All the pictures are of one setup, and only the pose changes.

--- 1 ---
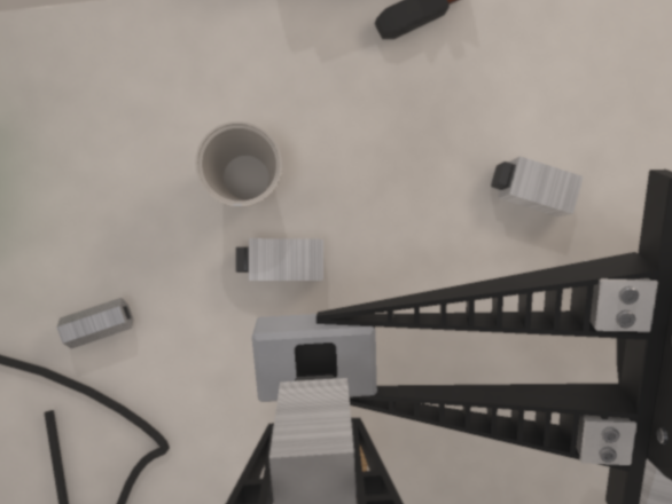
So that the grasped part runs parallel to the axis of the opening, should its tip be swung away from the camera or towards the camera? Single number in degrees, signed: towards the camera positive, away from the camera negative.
0

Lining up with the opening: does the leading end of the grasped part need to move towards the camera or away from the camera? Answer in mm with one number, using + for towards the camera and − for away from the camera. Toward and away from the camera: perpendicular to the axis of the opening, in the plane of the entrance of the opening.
0.0

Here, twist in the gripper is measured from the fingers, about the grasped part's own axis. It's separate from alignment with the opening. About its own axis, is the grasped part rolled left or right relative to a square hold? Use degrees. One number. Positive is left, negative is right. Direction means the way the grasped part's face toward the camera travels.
0

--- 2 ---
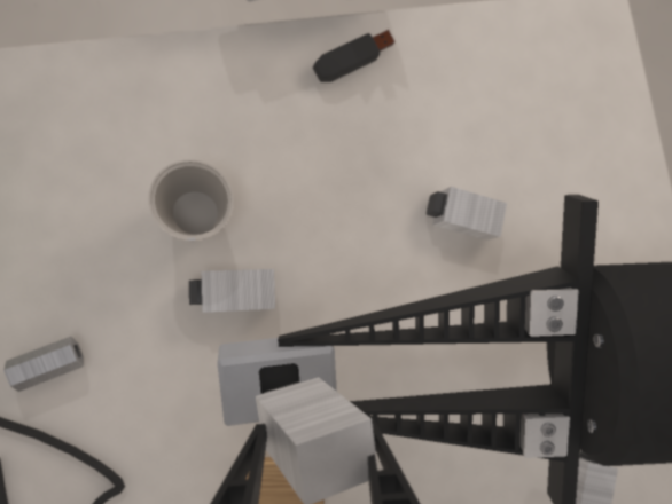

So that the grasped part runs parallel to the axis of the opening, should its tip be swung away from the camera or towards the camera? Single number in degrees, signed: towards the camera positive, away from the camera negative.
+5

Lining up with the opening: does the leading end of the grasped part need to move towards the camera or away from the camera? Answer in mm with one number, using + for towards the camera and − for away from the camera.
-7.9

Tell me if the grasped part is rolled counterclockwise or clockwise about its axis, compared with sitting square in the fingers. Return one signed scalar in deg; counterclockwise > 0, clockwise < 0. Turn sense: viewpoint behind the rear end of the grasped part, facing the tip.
+5

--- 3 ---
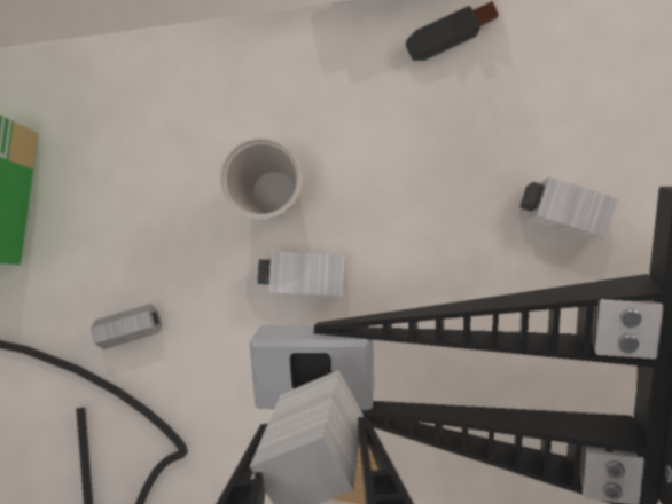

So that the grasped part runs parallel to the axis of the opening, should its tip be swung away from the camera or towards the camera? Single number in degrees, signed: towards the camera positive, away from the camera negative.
0

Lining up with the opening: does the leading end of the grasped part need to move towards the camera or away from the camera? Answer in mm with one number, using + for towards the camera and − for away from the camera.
-3.9

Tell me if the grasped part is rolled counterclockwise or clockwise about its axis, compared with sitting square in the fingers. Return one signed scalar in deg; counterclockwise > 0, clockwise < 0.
+24

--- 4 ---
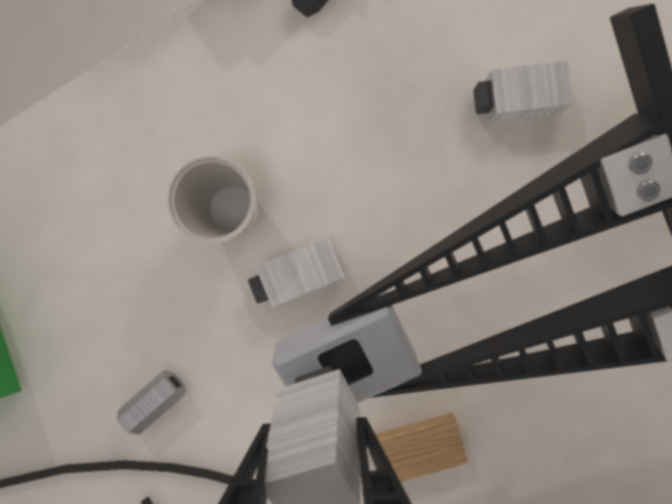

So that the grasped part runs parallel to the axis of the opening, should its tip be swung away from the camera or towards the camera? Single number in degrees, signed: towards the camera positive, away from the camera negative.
-10

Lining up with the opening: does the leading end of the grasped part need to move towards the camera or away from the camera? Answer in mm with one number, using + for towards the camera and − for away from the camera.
+3.0

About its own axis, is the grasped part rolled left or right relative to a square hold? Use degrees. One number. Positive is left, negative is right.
+21

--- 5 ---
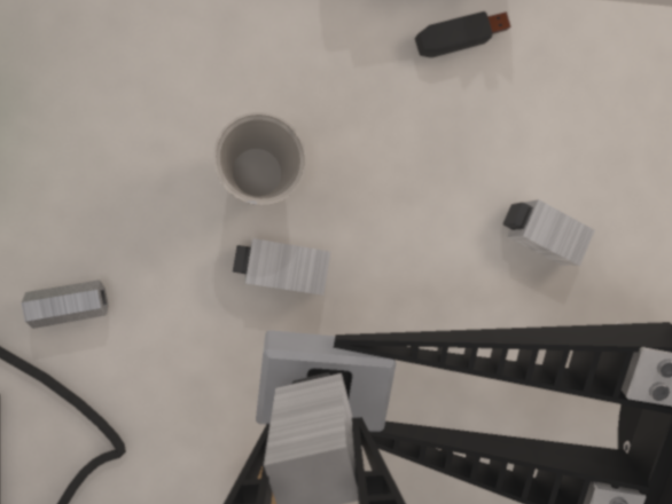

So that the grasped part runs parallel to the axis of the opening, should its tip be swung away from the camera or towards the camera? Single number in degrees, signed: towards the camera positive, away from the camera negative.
0

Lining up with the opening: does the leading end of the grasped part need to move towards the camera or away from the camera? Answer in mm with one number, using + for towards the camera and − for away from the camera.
-1.1

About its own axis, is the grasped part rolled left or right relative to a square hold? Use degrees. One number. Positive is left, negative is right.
+10

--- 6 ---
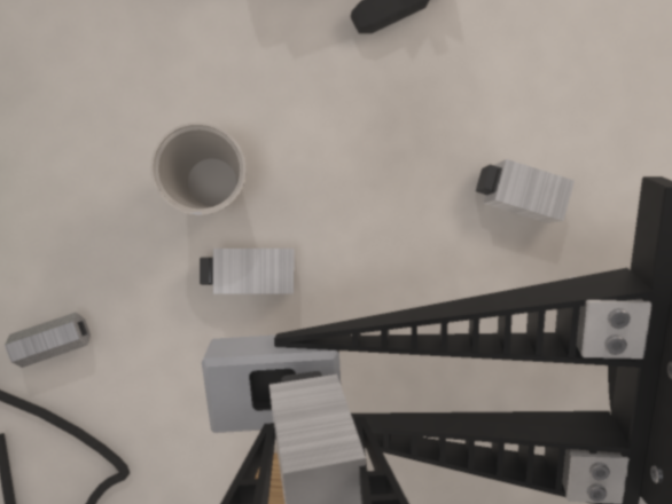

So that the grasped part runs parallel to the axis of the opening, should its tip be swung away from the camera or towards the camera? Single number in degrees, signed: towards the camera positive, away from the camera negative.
-5

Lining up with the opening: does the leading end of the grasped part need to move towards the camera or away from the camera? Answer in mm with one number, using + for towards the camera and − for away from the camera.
-2.3

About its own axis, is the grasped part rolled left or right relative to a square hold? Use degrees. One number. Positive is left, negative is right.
-1

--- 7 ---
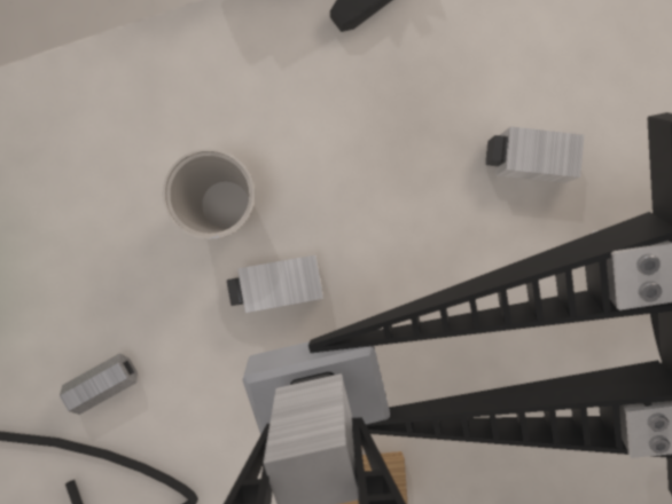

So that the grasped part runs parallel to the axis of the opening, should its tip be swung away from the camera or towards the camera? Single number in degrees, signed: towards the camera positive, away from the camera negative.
+1

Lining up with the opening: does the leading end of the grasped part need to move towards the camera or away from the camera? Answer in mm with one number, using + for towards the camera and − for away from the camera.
-1.5

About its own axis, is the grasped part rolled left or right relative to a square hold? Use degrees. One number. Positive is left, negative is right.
+10
